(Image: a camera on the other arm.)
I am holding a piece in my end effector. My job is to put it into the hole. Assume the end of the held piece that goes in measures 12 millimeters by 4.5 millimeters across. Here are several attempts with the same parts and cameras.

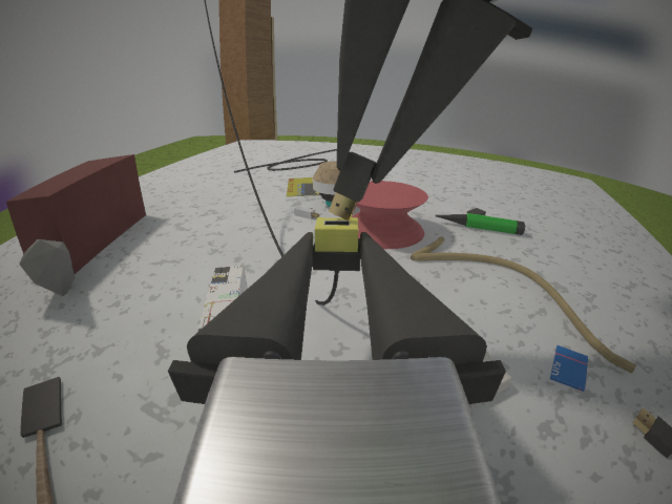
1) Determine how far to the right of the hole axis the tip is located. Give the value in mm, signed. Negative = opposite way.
1.5
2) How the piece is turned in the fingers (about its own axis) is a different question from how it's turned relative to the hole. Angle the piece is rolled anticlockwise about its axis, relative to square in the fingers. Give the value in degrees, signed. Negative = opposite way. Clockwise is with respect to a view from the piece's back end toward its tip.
-17.0
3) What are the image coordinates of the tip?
(339, 215)

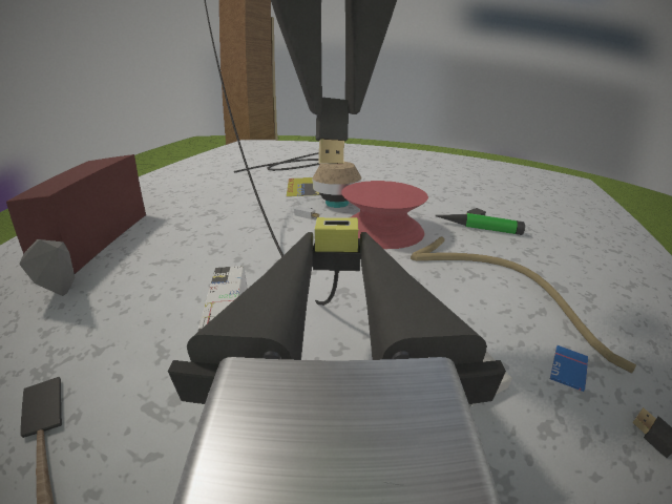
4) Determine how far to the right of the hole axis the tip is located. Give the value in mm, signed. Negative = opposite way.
-2.8
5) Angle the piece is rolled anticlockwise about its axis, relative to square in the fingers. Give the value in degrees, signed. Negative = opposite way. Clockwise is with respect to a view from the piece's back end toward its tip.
1.3
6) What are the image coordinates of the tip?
(331, 163)

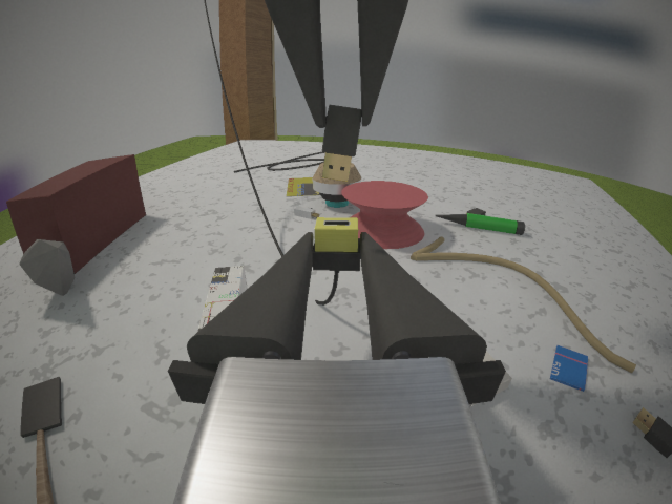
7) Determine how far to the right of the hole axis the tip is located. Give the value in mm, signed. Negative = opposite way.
-0.8
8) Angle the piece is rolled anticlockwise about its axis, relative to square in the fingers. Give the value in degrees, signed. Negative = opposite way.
0.4
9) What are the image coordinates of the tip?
(335, 178)

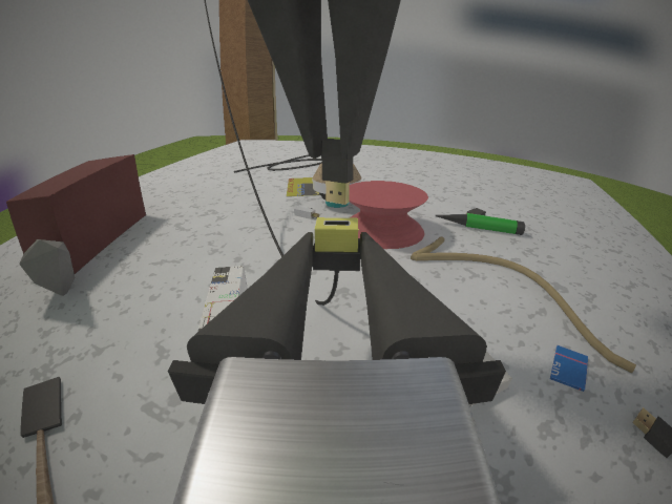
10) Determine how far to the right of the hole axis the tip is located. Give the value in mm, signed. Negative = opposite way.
0.3
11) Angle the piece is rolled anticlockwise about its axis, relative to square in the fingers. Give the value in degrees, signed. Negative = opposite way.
0.1
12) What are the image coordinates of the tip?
(337, 201)
